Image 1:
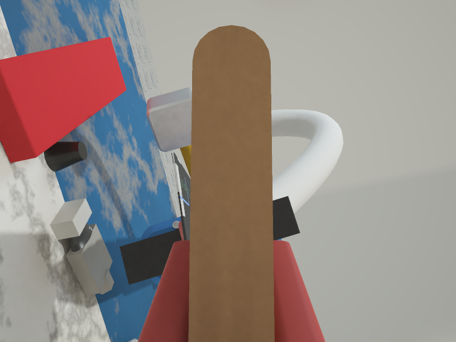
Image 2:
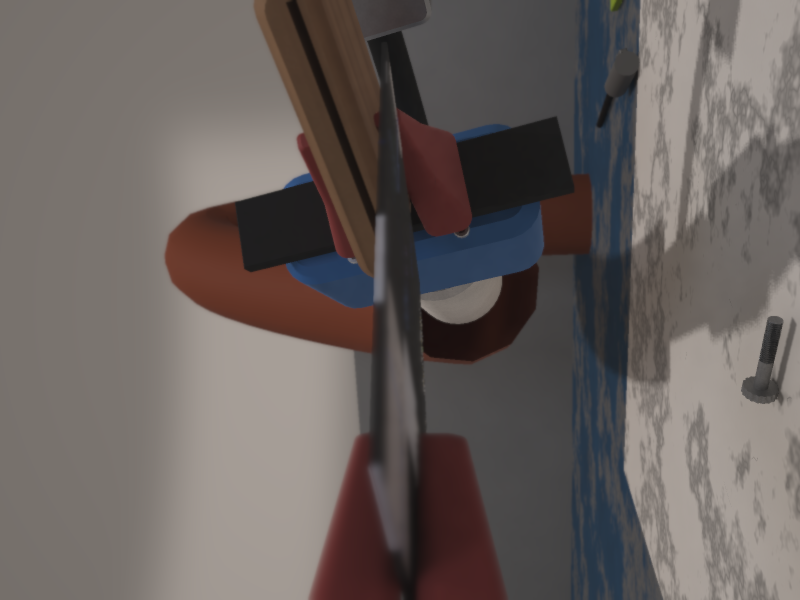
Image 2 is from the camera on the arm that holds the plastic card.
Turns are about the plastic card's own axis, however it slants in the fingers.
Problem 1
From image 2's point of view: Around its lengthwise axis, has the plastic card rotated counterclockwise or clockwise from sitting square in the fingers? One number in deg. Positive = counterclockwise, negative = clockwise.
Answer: 7

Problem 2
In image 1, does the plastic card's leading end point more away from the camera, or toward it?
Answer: Toward

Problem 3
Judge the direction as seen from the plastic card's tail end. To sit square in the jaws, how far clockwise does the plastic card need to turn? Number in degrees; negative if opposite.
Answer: 7

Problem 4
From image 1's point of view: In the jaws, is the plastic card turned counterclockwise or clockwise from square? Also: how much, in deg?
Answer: Clockwise, 7°
